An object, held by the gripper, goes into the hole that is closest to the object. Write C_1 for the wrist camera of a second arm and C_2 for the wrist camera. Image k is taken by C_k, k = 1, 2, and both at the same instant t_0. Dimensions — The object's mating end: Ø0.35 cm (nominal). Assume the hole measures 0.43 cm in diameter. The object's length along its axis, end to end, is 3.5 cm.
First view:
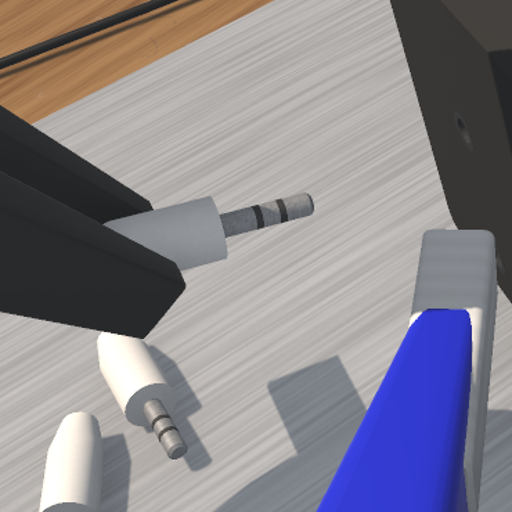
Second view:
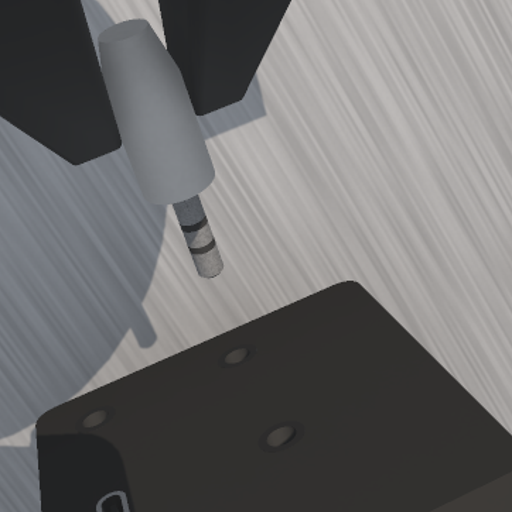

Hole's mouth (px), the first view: (463, 130)
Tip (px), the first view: (311, 202)
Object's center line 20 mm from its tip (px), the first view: (175, 238)
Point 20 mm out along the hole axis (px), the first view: (343, 183)
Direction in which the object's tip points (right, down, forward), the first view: [0.88, -0.24, 0.40]
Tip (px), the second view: (212, 272)
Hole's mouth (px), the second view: (281, 436)
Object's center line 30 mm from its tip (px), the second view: (137, 70)
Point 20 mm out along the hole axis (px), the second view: (232, 308)
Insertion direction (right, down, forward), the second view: [0.32, 0.92, 0.23]
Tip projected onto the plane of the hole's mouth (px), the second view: (275, 437)
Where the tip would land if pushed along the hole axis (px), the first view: (466, 135)
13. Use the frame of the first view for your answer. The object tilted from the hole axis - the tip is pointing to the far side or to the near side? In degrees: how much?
Far side, 7°
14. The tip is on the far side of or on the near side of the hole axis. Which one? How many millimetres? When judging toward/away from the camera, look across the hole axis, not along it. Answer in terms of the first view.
Near side, 0.5 mm
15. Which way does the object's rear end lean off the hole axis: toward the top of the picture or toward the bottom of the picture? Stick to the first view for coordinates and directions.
Up
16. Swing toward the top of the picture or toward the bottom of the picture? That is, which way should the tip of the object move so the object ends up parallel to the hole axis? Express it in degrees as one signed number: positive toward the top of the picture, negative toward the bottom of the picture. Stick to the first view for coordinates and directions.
+9
